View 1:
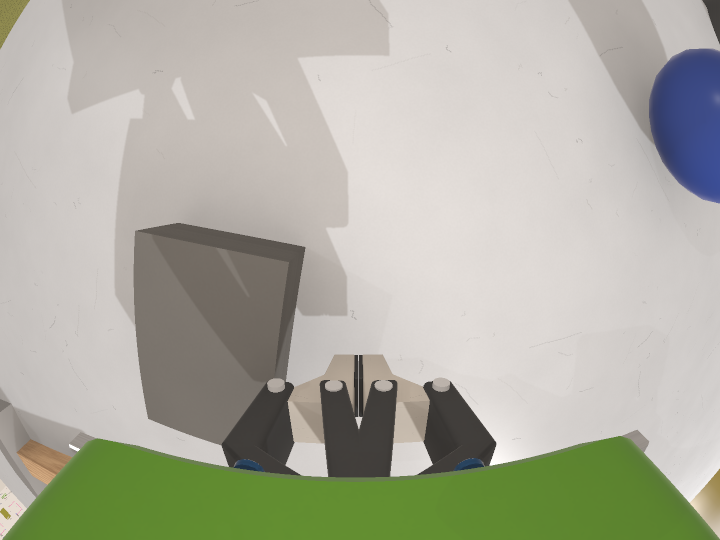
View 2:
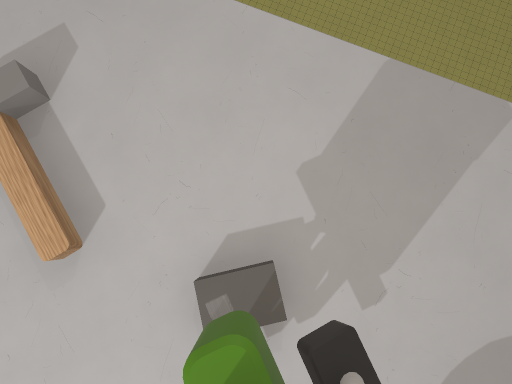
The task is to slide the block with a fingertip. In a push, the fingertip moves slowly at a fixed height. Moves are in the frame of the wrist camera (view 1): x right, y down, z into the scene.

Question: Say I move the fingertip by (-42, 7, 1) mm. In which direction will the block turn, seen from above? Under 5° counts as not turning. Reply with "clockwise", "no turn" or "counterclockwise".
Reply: clockwise

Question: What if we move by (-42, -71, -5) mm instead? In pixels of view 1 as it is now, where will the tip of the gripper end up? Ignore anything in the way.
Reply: (234, 161)
